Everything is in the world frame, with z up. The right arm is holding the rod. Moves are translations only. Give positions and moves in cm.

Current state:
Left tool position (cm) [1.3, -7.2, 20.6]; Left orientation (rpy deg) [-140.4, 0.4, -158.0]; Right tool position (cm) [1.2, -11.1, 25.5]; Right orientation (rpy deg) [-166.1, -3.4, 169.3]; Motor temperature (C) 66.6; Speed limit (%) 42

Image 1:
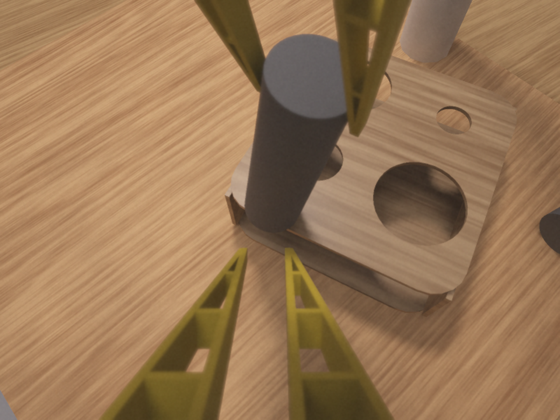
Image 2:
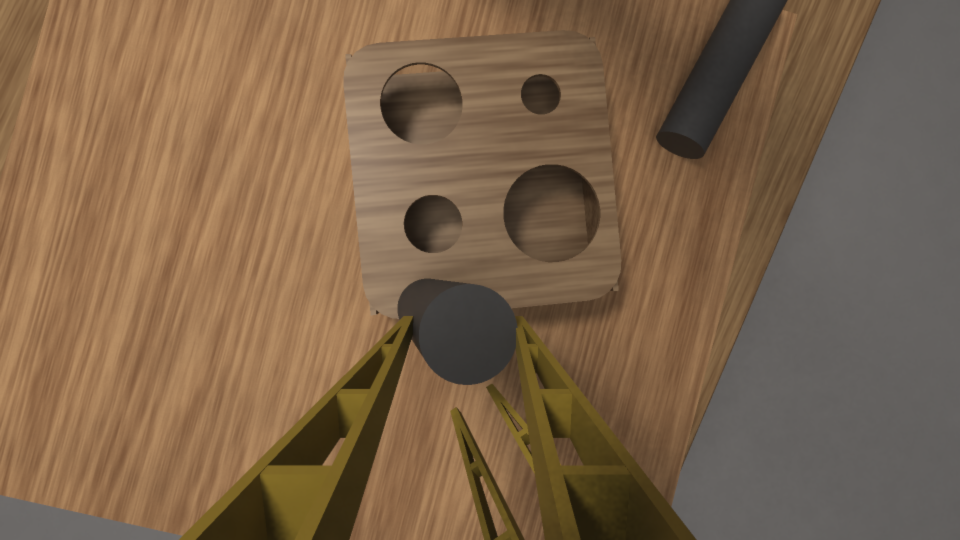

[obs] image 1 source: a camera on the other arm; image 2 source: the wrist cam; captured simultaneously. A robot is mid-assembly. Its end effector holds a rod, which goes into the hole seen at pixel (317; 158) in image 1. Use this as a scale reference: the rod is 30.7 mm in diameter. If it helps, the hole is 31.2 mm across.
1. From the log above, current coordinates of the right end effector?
[1.2, -11.1, 25.5]
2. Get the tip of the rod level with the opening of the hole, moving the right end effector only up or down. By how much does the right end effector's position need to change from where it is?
[0.0, 0.0, -0.8]
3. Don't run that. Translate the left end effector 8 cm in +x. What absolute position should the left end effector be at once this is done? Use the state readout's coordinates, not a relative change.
[9.3, -7.2, 20.6]
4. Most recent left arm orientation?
[-140.4, 0.4, -158.0]
